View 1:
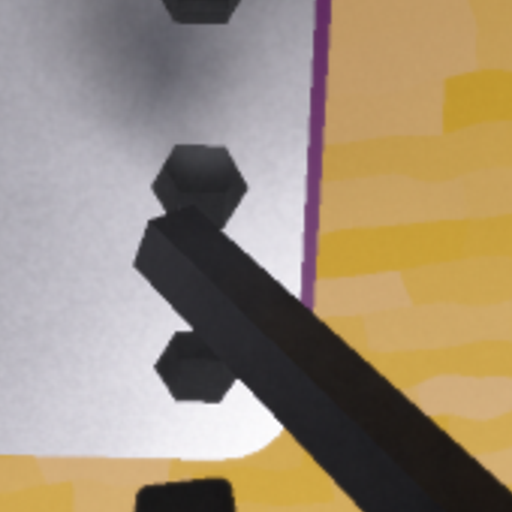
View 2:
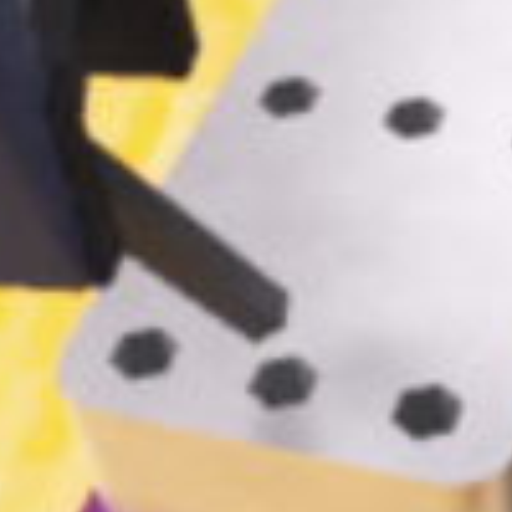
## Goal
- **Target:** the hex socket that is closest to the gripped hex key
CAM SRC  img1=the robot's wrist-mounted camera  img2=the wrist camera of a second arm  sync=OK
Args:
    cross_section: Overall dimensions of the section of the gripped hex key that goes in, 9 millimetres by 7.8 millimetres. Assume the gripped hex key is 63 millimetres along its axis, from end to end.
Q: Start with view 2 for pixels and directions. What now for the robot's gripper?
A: Tilt the gripped hex key's tail end 17 degrees right and 21 degrees away from the camera, pivoting on its leading end. Turn it 9 degrees clockwise, as seen from its tail end. Shift the gripped hex key 0.0006 m right and 0.0028 m toward the camera. Then guide it straight in.
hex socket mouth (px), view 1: [199, 187]
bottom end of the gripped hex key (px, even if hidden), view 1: [174, 247]
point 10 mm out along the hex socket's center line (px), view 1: [196, 223]
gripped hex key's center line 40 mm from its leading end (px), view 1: [406, 476]
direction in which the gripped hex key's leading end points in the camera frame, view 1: [-0.40, -0.54, 0.74]
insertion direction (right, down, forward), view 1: [0.05, -0.53, 0.85]
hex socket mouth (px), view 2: [283, 382]
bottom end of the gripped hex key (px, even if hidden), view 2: [260, 311]
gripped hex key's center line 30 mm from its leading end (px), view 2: [158, 235]
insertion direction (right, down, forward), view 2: [0.06, 0.65, 0.76]
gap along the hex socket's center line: 0.0110 m
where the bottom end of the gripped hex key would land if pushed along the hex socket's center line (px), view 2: [274, 367]
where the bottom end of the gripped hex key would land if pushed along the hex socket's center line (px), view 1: [179, 207]
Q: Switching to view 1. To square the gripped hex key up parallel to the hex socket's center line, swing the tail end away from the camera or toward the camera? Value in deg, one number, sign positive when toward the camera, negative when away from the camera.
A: 1
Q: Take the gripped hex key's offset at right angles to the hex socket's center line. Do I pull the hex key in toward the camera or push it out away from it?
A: Pull it in toward the camera, 2.2 mm.
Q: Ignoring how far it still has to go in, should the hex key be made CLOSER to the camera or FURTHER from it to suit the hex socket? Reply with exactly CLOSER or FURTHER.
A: CLOSER
